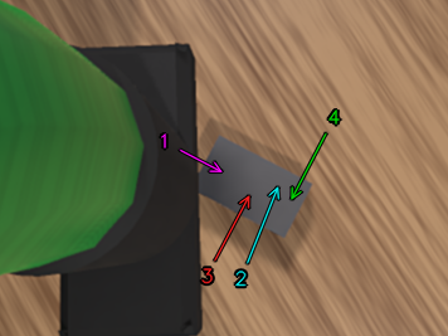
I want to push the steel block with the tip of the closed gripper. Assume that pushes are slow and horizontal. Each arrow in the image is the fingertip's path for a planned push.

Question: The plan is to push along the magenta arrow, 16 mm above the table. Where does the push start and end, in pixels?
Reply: From (180, 150) to (221, 171)

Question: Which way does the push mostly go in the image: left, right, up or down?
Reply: right

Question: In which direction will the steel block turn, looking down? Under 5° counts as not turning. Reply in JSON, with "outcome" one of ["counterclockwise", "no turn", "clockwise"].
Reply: {"outcome": "no turn"}
